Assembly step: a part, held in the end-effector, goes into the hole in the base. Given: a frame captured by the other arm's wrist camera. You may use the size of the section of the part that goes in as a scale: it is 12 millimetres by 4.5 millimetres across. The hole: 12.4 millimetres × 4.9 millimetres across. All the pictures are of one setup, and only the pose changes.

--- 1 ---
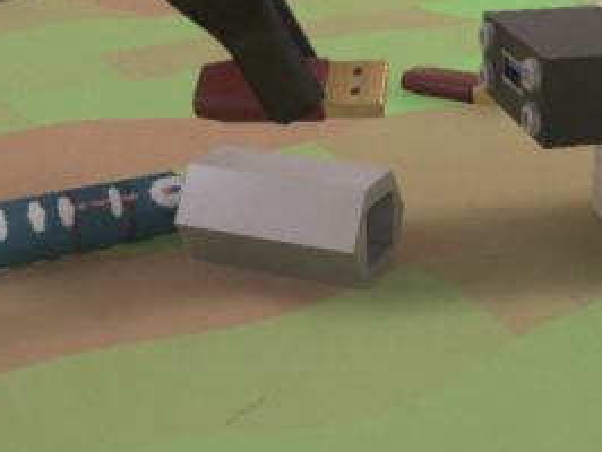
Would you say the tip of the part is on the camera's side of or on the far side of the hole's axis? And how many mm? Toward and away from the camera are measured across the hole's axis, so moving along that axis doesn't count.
camera's side, 2.3 mm
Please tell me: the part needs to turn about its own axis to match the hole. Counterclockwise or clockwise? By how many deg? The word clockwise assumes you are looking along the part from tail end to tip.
counterclockwise, 31°
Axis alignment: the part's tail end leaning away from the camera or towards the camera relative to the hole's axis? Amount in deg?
away, 20°
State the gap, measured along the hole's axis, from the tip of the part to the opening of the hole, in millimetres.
27.7 mm

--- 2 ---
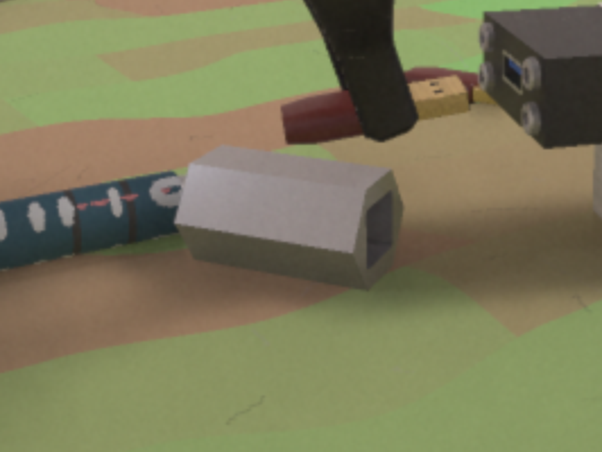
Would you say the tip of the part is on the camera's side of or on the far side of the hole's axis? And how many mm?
far side, 4.4 mm
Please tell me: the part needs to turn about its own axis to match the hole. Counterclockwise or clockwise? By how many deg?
counterclockwise, 1°
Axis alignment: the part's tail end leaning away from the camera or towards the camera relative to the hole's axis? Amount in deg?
away, 7°
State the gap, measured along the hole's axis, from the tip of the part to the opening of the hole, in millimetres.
9.7 mm

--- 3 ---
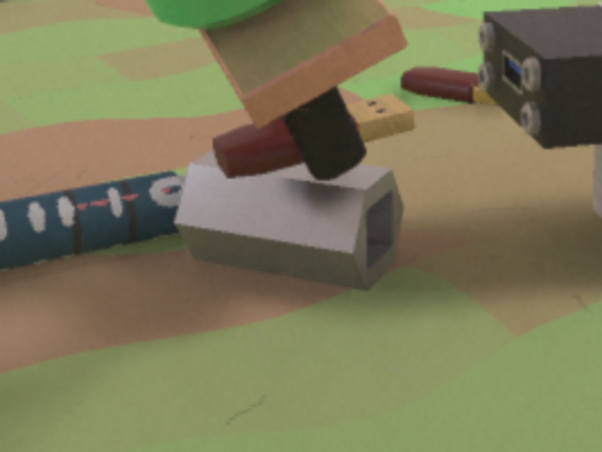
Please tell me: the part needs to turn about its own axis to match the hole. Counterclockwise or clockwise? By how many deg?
0°
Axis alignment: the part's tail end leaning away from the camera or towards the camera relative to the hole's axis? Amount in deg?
towards, 6°
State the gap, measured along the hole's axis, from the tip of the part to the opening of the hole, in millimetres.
23.8 mm

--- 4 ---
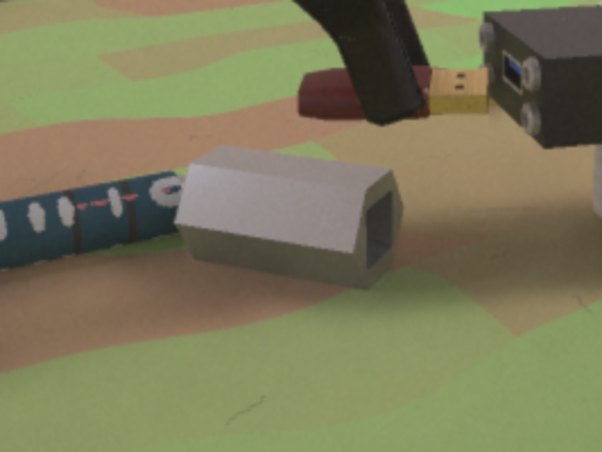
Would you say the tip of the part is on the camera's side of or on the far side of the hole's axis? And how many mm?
camera's side, 6.5 mm
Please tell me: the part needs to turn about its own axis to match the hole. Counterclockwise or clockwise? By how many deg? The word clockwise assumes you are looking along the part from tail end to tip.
counterclockwise, 10°
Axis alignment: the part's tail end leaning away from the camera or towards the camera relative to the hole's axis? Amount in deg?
away, 19°
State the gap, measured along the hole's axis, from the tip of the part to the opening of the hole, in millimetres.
7.3 mm

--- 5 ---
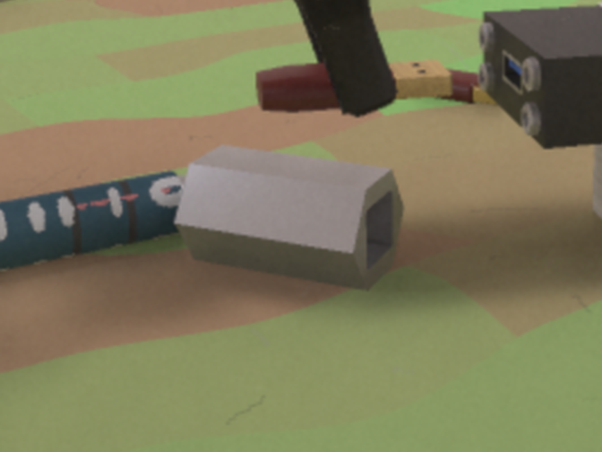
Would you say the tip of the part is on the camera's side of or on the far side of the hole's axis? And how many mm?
0.0 mm
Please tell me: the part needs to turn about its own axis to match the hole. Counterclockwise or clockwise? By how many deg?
0°
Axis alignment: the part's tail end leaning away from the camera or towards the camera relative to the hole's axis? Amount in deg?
0°
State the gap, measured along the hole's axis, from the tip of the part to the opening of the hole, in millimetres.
14.6 mm

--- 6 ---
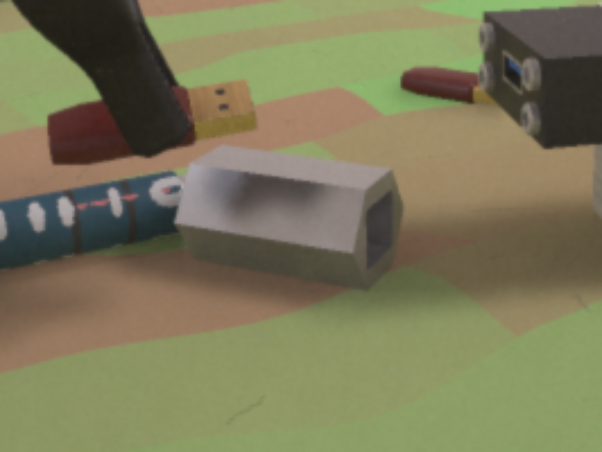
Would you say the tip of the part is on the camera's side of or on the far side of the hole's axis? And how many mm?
far side, 0.6 mm
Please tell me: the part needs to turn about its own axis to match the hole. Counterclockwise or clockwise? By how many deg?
counterclockwise, 17°
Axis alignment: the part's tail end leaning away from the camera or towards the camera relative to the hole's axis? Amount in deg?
away, 1°
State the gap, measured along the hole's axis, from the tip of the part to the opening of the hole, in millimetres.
54.2 mm

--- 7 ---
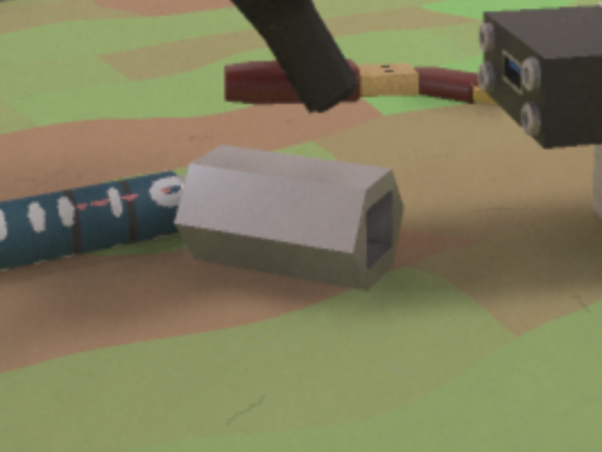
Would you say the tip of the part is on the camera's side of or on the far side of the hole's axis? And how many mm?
camera's side, 0.1 mm
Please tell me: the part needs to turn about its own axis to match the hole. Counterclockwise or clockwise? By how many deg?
clockwise, 5°
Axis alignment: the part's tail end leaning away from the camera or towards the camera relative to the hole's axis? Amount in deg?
away, 2°
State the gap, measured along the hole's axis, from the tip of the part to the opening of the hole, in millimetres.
21.2 mm

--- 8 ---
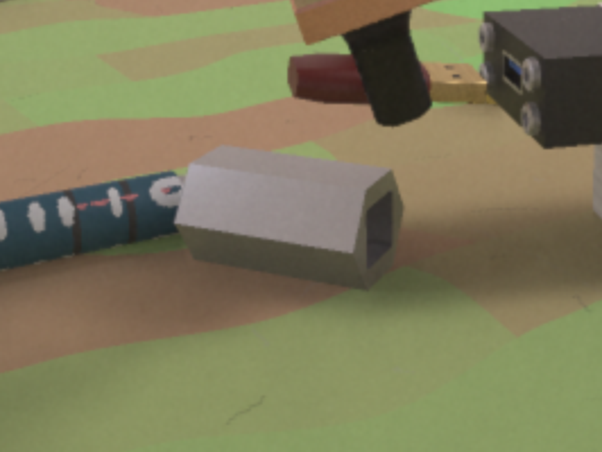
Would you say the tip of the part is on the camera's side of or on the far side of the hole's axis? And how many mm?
camera's side, 4.2 mm
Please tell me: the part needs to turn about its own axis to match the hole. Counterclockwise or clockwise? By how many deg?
counterclockwise, 4°
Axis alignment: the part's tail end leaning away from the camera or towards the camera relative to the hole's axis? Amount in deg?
towards, 3°
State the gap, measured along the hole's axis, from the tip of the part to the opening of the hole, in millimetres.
8.8 mm
